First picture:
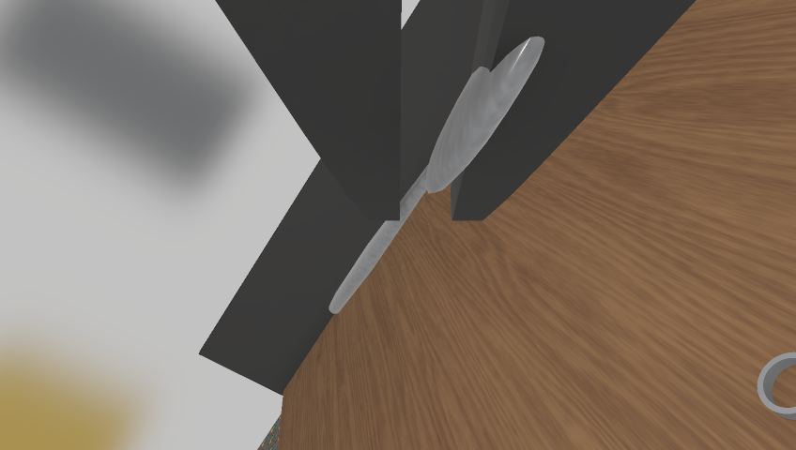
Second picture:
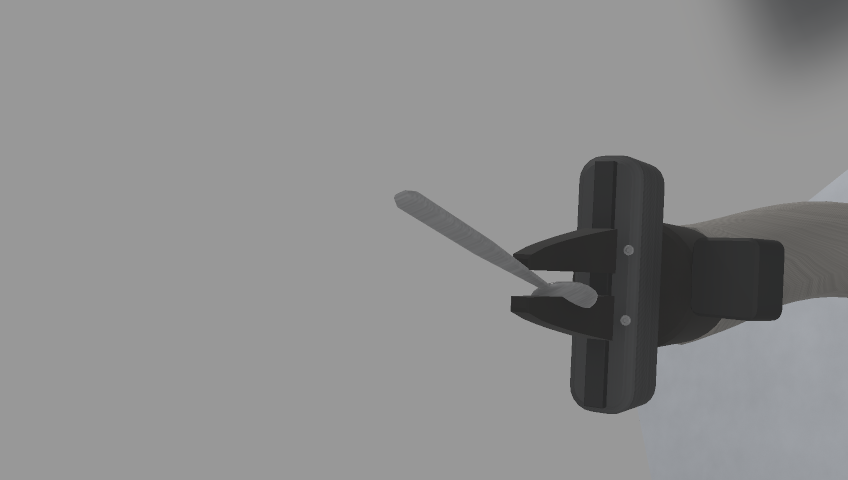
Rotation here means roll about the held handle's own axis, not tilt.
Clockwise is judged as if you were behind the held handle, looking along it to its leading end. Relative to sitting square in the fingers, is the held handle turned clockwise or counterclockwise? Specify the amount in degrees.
clockwise, 23°
